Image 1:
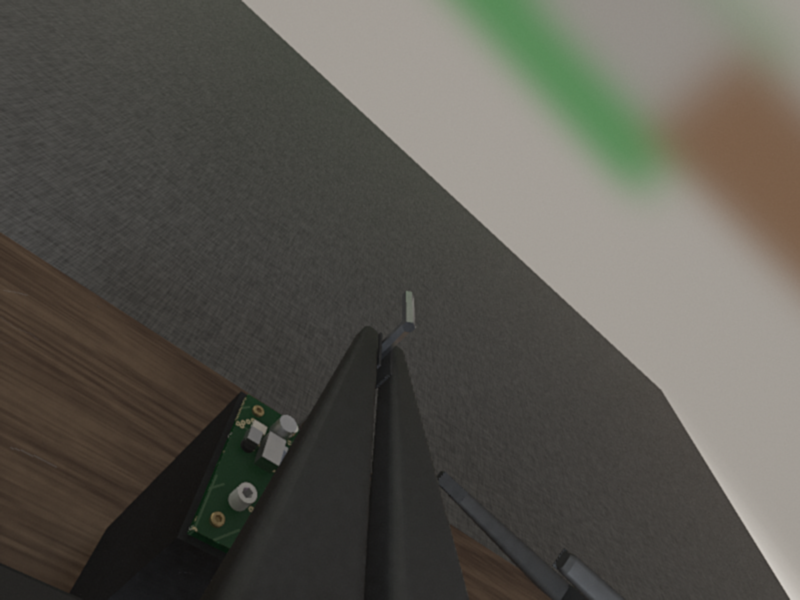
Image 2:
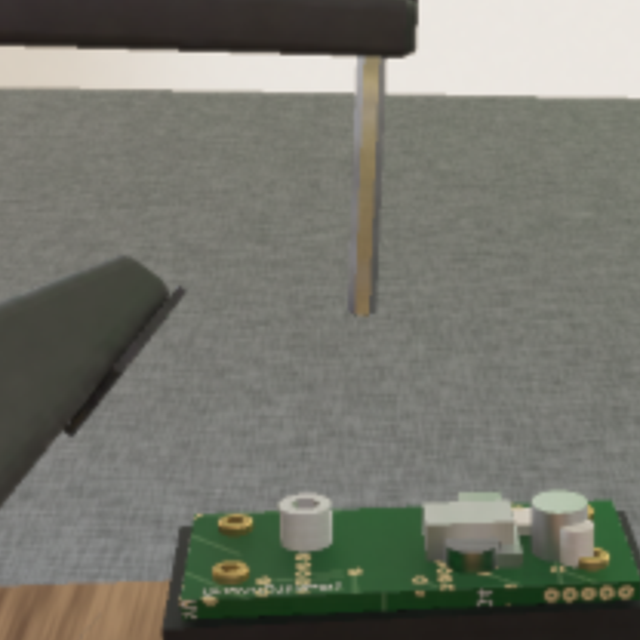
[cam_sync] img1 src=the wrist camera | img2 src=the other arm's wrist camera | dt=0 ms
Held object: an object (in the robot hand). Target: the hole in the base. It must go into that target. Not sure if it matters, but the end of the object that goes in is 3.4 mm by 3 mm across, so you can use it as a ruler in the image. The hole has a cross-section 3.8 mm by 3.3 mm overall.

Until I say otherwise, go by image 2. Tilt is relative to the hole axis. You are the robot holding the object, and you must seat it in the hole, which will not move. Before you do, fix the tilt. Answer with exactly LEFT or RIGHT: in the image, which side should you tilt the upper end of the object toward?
LEFT
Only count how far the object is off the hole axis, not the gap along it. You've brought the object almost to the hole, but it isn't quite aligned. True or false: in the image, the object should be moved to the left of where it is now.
True
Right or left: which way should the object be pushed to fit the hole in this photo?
It should be pushed to the left.
